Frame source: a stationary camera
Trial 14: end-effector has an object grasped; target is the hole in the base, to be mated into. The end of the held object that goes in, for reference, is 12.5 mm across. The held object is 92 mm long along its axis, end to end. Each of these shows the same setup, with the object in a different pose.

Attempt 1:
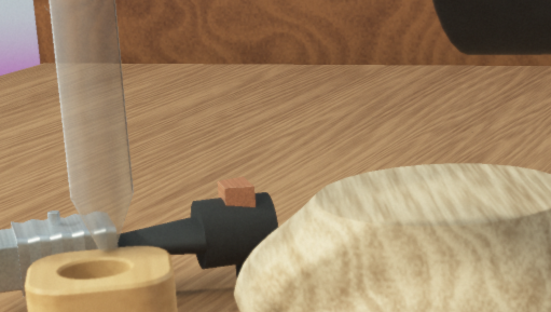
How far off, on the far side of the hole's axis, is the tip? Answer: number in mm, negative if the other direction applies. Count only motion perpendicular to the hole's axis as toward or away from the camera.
11.0
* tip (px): (107, 249)
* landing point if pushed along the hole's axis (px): (107, 251)

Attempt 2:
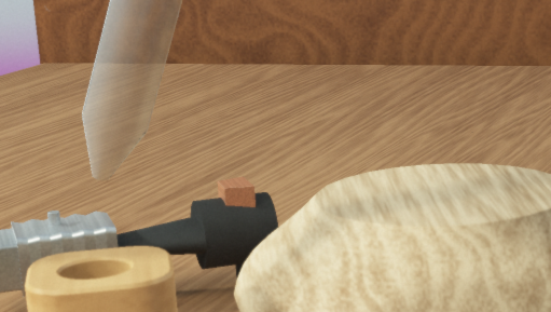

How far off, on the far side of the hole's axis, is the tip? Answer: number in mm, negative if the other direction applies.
-1.6
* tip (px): (100, 177)
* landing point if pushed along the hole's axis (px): (109, 268)

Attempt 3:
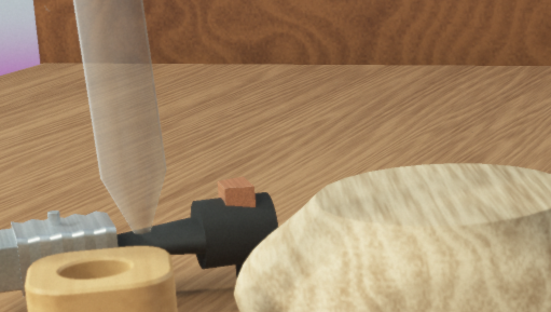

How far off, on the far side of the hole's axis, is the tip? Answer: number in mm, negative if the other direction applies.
-4.0
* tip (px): (142, 232)
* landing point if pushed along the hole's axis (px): (145, 268)

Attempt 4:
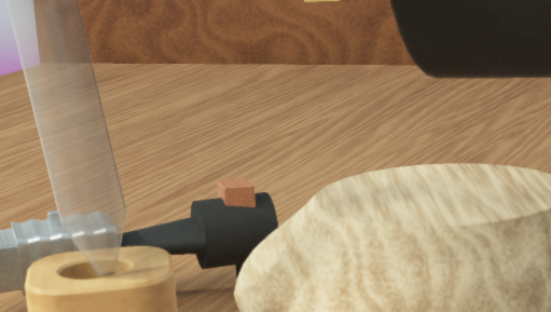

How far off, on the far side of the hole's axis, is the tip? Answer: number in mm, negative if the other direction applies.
-6.6
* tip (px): (107, 274)
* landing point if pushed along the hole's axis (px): (107, 276)

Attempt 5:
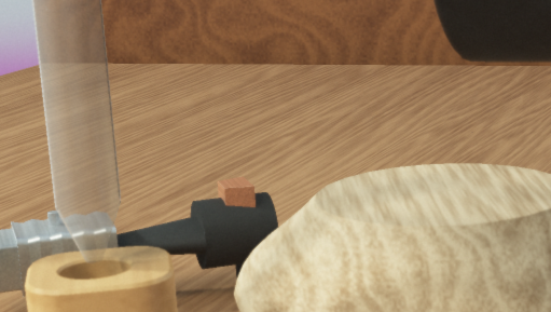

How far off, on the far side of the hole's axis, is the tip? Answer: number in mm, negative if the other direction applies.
0.0
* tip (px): (94, 260)
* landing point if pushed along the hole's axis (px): (94, 267)

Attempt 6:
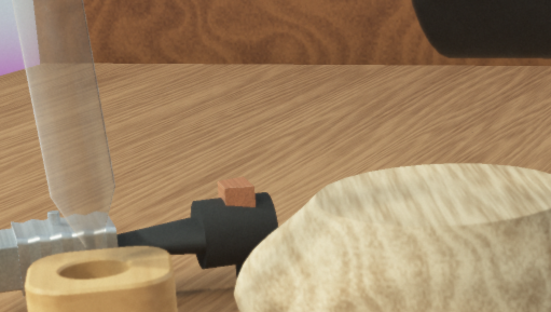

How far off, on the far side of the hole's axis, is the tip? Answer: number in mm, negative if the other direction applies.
1.7
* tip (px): (93, 244)
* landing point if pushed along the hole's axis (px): (95, 265)

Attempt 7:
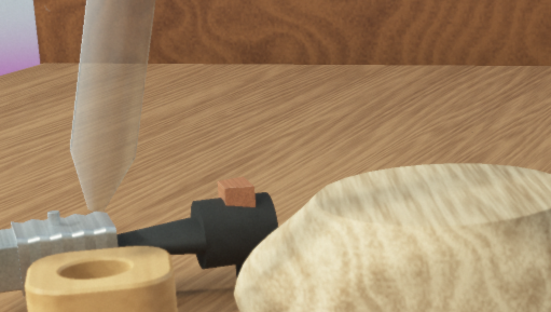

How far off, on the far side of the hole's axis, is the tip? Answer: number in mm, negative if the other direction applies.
2.3
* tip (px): (96, 209)
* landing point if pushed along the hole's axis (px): (101, 263)
